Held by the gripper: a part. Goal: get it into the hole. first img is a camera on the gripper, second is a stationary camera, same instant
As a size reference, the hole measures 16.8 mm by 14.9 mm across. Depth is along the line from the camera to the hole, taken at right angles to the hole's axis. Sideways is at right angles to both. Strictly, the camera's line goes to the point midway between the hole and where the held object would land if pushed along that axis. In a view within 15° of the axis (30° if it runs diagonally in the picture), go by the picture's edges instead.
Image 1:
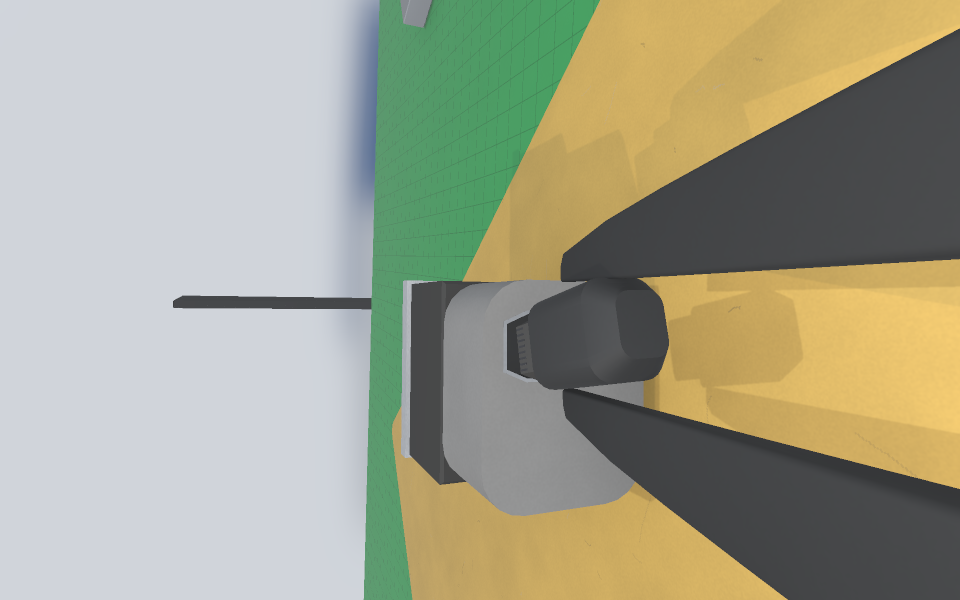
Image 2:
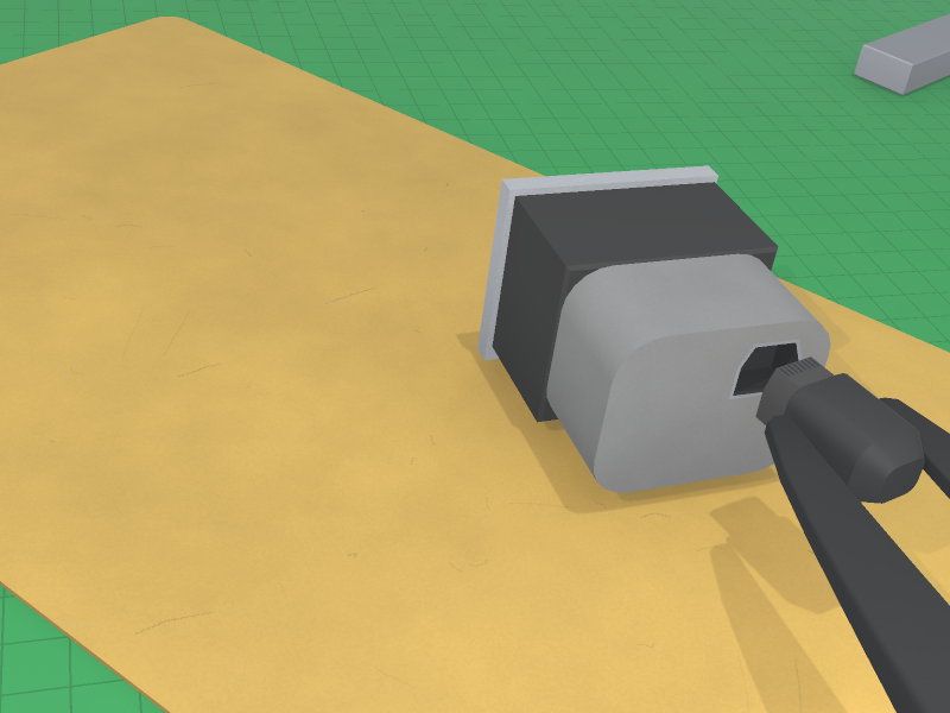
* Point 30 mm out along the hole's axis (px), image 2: x=833, y=444
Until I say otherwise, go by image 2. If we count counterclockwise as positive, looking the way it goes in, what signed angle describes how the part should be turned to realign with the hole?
-2°
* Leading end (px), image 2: x=786, y=385
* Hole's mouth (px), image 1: x=532, y=346
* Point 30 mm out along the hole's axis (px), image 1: x=598, y=356
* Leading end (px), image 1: x=544, y=349
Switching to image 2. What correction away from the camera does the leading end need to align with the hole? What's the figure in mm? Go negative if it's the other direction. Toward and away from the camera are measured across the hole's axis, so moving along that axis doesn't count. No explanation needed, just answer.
1
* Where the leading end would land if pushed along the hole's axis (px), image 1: x=528, y=346
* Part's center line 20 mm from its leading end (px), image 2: x=843, y=432
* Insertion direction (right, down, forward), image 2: [-0.33, -0.58, 0.74]
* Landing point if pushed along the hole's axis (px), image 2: x=769, y=365
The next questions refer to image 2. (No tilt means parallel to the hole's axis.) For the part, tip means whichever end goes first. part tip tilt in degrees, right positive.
-8
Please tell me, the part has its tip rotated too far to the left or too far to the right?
Too far to the left.
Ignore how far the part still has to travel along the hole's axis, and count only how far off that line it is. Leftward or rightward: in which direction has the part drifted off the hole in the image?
Rightward
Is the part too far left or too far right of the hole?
right
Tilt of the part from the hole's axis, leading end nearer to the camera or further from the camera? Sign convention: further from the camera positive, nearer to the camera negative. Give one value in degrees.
-8
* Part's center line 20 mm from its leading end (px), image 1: x=587, y=337
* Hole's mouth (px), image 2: x=768, y=368
